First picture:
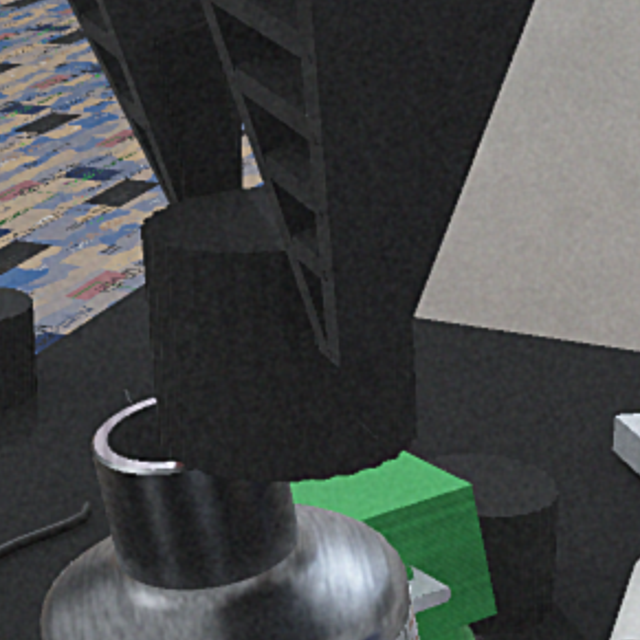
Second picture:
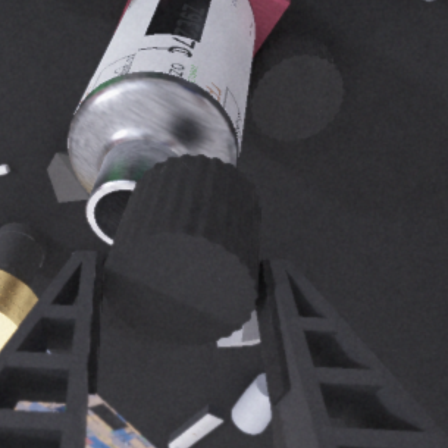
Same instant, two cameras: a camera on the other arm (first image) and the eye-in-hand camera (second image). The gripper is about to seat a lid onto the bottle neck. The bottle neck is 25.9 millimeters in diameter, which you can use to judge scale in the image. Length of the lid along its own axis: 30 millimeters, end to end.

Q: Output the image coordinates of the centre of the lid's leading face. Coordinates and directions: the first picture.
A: (285,432)

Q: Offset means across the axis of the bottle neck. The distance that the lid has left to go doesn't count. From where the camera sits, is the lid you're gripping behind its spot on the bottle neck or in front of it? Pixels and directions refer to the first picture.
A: In front

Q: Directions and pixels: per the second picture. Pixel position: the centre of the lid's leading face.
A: (193,213)

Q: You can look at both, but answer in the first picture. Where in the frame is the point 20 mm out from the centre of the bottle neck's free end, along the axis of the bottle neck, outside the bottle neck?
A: (153,296)

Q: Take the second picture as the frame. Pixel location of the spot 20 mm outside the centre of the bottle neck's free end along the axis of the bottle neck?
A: (114,275)

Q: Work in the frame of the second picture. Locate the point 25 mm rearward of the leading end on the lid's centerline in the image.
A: (179,279)

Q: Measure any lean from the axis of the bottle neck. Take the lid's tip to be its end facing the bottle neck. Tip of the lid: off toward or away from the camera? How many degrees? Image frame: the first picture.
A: Toward, 3°

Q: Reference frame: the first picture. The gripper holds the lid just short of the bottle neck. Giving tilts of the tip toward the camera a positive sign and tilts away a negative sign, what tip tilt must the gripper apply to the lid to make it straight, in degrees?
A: -3°

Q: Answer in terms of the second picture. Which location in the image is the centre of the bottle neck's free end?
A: (131,220)

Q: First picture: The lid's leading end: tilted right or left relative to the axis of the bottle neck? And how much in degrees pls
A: Left, 7 degrees

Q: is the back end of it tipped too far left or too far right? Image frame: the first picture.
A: right

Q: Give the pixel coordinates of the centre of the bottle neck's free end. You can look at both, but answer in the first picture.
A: (181,427)

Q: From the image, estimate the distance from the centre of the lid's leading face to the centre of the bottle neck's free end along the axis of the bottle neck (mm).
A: 2.2 mm

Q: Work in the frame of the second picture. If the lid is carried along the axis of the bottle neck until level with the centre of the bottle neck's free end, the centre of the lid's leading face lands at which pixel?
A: (194,207)

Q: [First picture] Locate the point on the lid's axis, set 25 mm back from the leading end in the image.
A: (273,250)

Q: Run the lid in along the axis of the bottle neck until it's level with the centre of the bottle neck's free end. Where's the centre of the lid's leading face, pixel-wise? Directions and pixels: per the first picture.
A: (288,447)
